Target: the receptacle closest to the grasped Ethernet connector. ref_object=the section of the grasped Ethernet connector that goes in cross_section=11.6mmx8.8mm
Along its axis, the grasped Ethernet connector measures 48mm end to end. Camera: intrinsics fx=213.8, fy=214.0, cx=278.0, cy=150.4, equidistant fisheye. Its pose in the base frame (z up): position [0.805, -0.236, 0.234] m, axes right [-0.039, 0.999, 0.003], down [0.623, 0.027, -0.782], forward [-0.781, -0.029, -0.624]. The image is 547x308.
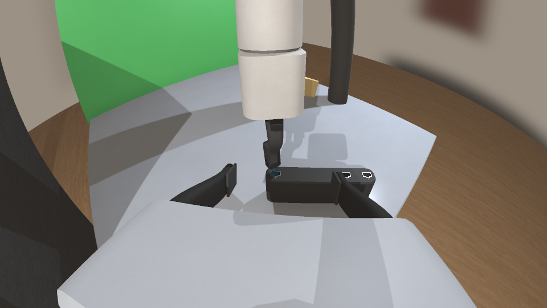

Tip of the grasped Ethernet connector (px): (274, 172)
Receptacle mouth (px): (275, 173)
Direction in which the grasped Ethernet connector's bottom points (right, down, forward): [0.06, 0.76, 0.64]
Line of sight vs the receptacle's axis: 45.5°
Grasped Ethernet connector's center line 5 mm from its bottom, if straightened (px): (274, 169)
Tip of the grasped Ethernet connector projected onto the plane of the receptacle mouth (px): (274, 172)
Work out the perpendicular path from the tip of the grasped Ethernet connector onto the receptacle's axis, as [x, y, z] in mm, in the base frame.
[0.2, 2.3, 0.0]
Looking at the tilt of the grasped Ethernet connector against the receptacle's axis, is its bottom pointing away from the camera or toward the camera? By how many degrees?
Can't tell exactly from this view: probably between 28.0° toward and 9.0° away. A closer look or another angle would help.
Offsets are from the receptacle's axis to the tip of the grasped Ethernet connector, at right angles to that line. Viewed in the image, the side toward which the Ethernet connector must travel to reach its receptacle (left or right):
Right
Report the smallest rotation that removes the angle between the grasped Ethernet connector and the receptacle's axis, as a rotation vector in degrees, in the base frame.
[-4, -2, 0]
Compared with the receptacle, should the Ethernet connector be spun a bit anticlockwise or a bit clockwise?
clockwise
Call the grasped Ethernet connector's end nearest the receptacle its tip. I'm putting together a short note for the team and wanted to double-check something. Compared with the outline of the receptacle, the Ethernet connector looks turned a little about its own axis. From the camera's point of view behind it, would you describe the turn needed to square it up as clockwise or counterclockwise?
Clockwise
